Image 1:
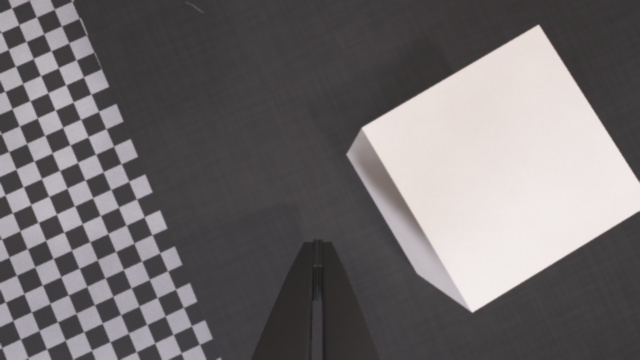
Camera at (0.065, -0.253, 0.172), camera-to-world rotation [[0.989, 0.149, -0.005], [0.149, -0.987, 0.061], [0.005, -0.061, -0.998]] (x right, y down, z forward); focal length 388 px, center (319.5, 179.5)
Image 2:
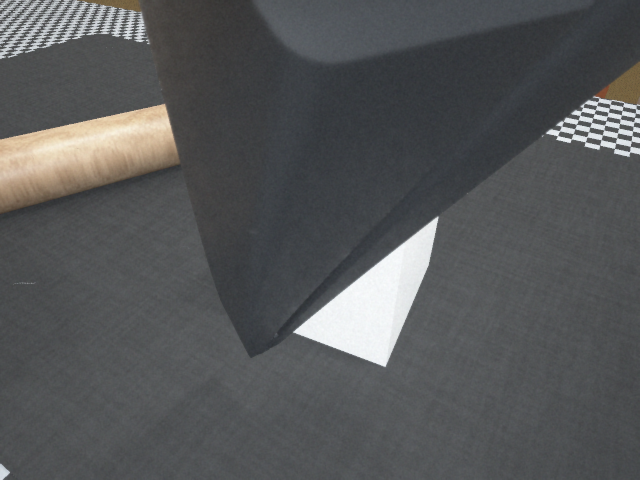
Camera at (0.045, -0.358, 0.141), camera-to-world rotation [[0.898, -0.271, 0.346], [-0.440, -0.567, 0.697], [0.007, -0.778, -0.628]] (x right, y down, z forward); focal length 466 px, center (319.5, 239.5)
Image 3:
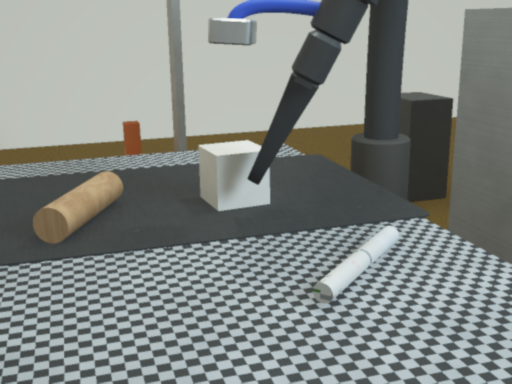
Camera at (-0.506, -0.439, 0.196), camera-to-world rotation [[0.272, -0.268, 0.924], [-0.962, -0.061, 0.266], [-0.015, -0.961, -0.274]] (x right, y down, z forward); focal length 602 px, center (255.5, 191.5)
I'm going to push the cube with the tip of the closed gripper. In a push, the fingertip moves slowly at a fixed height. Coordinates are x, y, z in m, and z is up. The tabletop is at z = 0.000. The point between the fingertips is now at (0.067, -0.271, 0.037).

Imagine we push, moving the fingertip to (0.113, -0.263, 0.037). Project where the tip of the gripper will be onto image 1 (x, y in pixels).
(450, 253)

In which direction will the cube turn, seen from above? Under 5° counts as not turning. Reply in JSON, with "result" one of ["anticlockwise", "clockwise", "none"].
{"result": "anticlockwise"}
